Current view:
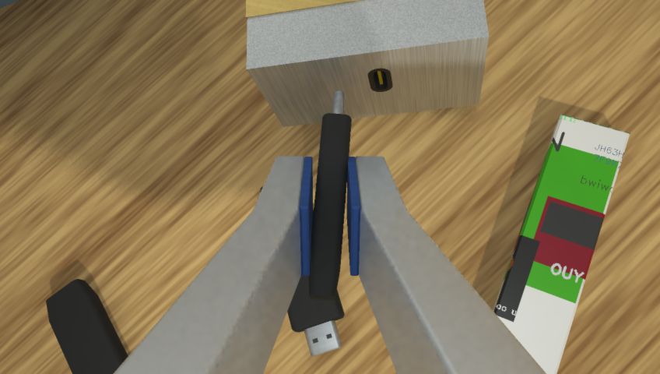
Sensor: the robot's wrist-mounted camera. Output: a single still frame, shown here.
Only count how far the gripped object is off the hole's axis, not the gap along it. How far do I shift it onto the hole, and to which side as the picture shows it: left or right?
10 mm to the right
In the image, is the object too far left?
Yes
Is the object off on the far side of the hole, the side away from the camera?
No
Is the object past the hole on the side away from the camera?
No
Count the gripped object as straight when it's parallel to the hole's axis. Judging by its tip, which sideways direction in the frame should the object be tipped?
Left
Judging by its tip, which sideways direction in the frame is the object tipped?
Right
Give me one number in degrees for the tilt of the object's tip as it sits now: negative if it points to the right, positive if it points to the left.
-7°
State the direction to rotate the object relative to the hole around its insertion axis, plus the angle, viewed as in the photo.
counterclockwise, 11°
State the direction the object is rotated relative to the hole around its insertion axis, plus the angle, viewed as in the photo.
clockwise, 11°
